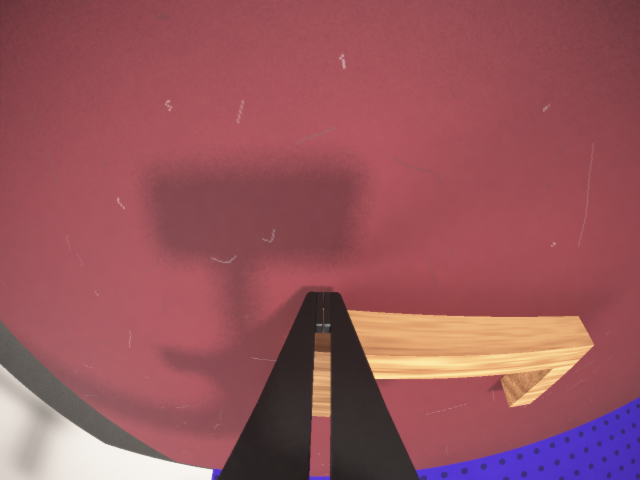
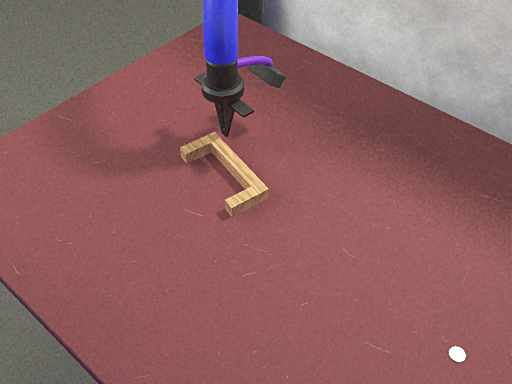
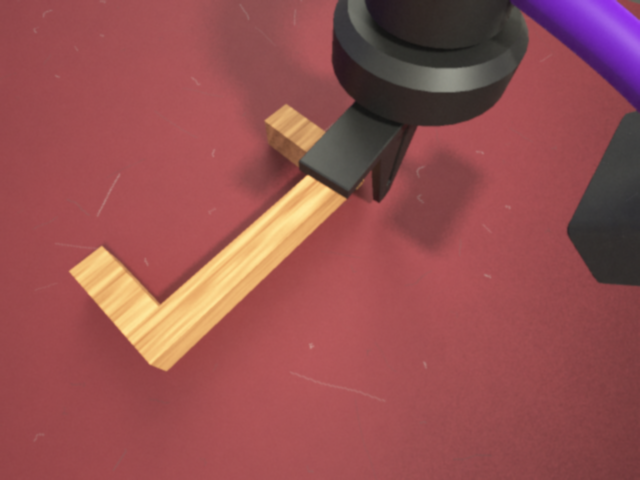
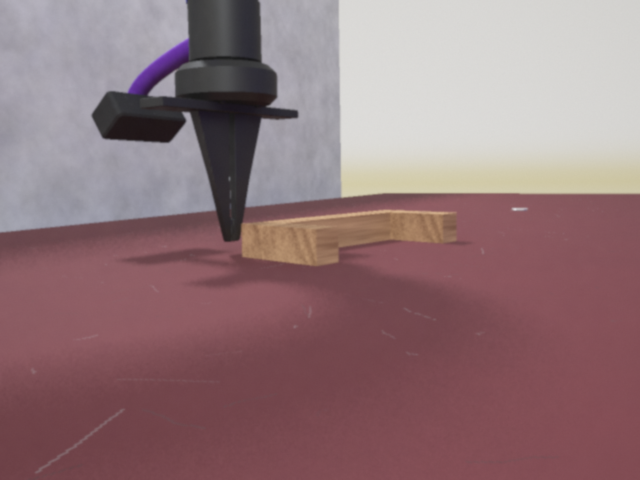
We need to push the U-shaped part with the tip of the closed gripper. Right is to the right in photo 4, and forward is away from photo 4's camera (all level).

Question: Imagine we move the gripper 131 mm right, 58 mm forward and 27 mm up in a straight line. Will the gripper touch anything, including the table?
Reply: Yes.
